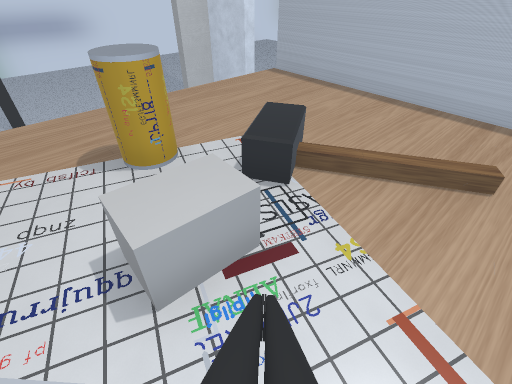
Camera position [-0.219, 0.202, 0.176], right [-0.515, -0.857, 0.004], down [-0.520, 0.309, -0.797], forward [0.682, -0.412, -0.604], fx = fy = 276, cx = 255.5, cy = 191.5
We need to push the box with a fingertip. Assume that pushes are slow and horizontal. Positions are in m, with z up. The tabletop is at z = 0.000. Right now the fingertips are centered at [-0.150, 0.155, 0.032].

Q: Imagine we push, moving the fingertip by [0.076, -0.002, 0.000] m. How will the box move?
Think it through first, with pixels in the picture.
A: The push goes from [263, 307] to [212, 223].
In the picture, it goes mostly up.
The center of mass is at [188, 223].
The push's line passes right of the center of mass.
Pushing up, right of the center of mass, turns it counterclockwise.
Answer: It slides, and turns counterclockwise by about 15° (seen from above).
